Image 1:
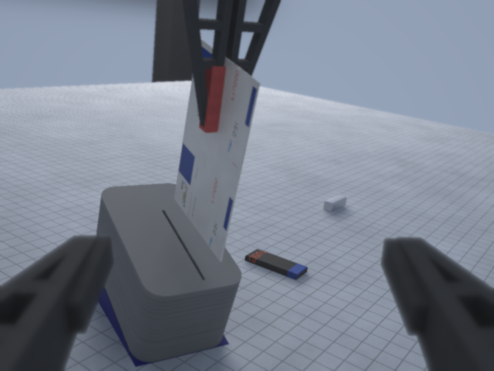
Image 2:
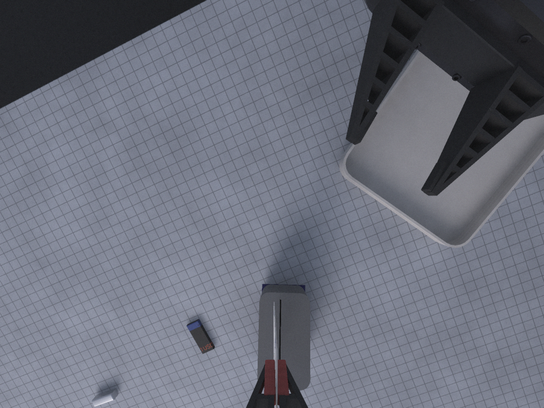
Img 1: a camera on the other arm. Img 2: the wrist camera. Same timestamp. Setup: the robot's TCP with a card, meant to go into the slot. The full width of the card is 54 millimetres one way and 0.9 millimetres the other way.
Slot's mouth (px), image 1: (182, 242)
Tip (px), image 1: (196, 228)
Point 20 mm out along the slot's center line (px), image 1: (189, 209)
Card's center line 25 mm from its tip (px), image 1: (203, 184)
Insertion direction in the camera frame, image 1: [-0.24, 0.83, 0.50]
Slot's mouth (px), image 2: (280, 329)
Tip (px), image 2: (274, 332)
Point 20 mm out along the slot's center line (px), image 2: (280, 338)
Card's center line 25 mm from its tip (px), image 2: (274, 345)
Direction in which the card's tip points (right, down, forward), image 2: [0.00, 0.10, 1.00]
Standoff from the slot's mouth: 8.4 mm
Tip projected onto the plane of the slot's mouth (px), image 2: (274, 328)
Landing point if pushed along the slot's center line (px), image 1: (192, 241)
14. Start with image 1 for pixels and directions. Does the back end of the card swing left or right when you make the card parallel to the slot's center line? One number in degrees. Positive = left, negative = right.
-3
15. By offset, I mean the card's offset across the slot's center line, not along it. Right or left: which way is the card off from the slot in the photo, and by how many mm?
Right, 5.1 mm
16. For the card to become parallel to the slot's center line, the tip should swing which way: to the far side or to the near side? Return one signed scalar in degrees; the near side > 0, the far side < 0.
-1
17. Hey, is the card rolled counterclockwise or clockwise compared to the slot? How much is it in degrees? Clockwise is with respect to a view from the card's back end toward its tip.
Counterclockwise, 1 deg
